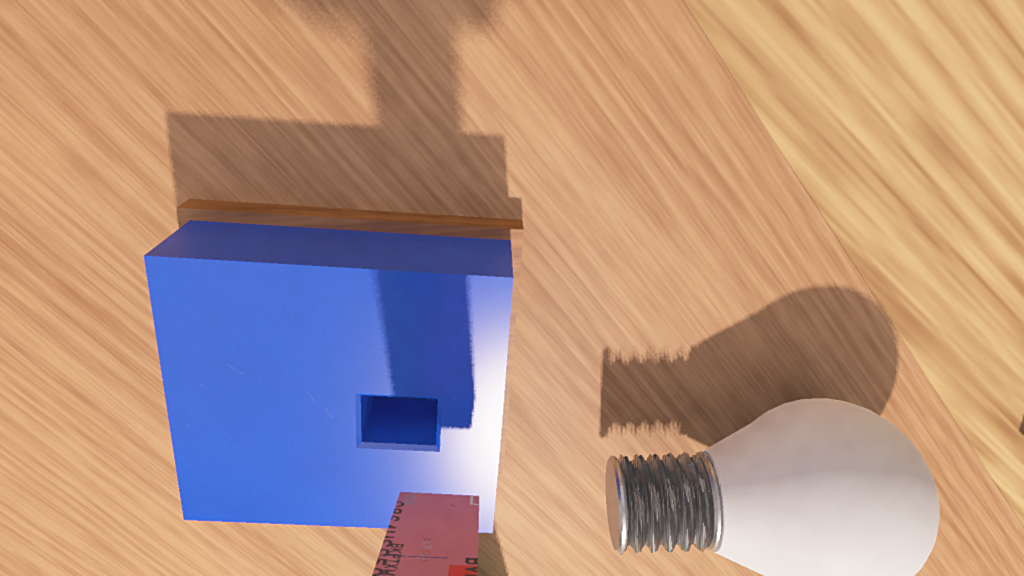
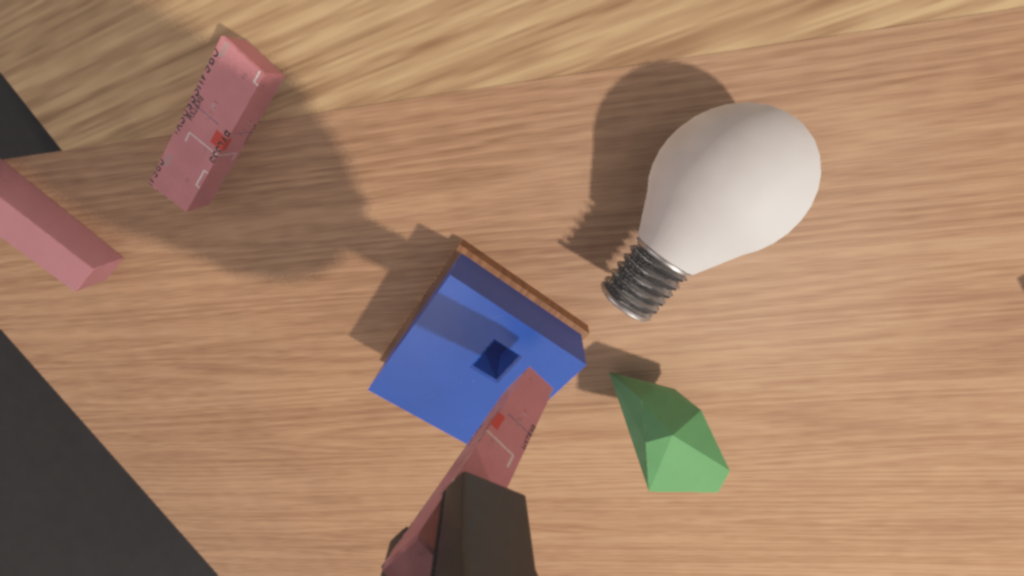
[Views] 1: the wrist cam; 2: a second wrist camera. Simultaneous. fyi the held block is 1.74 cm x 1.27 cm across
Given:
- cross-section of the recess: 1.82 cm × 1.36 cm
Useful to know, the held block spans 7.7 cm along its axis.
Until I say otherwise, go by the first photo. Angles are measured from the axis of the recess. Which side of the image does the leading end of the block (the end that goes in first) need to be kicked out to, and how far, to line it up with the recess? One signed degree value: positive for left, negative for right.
2.6°

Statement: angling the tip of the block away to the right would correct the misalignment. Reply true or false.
false

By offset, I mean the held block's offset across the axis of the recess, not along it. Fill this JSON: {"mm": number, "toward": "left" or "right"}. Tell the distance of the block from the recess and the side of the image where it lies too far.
{"mm": 12.5, "toward": "right"}

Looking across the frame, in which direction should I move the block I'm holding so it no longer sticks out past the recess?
To the left.

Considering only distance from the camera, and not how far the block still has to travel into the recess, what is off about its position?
It is too far from the camera

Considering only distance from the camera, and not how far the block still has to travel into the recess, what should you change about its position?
Move it closer to the camera

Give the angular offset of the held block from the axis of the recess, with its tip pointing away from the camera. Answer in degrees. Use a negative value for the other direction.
19.1

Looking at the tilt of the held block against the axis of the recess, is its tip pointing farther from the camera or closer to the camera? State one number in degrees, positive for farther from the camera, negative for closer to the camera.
19.1
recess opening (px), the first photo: (398, 423)
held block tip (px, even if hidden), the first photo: (438, 520)
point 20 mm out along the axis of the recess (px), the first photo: (386, 478)
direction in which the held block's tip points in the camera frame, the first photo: [-0.04, -0.08, 1.00]
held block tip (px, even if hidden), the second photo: (528, 389)
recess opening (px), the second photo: (495, 362)
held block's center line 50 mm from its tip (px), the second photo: (474, 480)
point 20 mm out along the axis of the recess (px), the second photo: (490, 393)
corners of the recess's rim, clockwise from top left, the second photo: (494, 341), (519, 357), (496, 381), (472, 366)
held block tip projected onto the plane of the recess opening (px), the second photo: (529, 358)
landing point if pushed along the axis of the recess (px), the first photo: (444, 462)

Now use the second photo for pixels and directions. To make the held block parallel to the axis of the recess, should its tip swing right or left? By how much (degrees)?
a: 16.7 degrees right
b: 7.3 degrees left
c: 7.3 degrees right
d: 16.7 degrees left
d
